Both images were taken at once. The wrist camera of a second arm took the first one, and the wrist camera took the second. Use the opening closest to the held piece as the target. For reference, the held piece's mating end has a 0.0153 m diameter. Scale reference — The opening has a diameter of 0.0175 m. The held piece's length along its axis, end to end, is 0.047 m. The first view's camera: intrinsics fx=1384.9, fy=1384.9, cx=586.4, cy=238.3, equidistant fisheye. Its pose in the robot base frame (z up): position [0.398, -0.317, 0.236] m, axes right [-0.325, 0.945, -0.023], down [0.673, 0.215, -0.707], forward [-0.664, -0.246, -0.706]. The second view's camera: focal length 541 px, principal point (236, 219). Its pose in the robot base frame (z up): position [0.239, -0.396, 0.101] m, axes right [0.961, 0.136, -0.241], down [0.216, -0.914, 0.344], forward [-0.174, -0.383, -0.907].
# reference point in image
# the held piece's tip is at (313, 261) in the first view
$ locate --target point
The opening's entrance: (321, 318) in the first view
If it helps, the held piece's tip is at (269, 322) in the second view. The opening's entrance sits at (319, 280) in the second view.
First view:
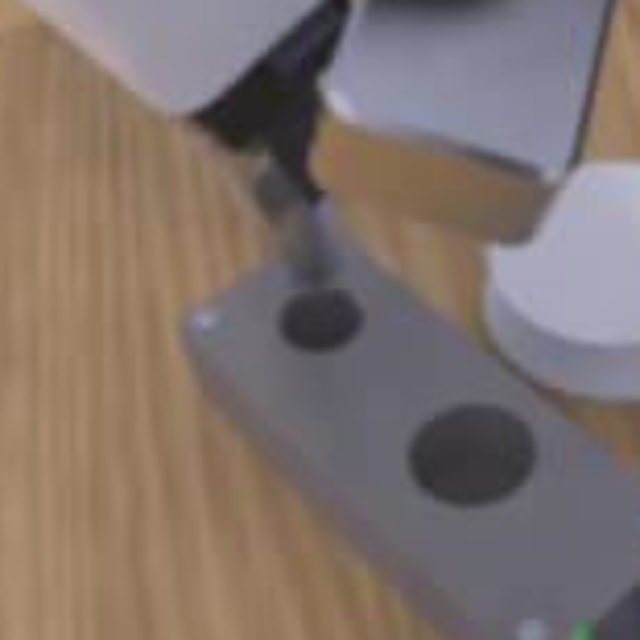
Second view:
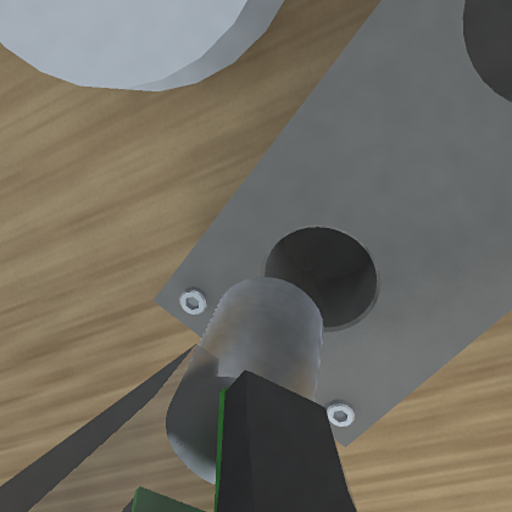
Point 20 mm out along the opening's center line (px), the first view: (305, 251)
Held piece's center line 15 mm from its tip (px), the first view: (298, 209)
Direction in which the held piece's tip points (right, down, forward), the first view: [0.05, 0.69, 0.72]
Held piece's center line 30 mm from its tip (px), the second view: (216, 501)
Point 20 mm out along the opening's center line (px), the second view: (302, 353)
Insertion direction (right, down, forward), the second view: [0.24, -0.34, 0.91]
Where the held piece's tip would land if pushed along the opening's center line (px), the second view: (281, 287)
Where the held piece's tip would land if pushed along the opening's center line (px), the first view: (321, 297)
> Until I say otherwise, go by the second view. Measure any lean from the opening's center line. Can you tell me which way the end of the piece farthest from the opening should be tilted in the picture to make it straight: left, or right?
Left
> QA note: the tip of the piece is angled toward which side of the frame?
Left
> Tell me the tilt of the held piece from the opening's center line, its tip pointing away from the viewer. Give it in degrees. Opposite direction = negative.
-1
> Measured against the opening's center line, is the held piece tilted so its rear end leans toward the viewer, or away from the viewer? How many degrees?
Away, 1°
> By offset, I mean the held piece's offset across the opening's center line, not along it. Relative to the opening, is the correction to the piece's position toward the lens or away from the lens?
Toward the lens
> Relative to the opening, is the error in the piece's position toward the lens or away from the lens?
Away from the lens
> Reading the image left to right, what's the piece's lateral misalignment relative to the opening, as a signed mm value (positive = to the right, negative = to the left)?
-5.2 mm
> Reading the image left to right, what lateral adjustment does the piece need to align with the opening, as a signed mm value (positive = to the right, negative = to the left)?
+5.2 mm
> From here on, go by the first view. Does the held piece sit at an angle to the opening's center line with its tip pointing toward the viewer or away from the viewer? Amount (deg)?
Away, 1°
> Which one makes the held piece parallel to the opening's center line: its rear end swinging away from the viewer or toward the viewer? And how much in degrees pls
Away, 1°
